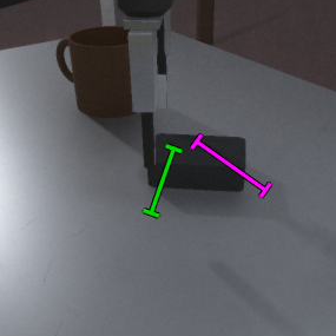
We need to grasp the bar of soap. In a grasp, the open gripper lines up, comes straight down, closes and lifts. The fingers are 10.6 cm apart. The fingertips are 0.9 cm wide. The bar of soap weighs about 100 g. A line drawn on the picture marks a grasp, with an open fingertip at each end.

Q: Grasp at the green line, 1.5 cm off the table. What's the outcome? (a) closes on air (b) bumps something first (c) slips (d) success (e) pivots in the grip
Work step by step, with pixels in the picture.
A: Open fingertips: (151, 213) and (173, 148)
Way in: a finger hits the bar of soap at (178, 138).
Answer: b
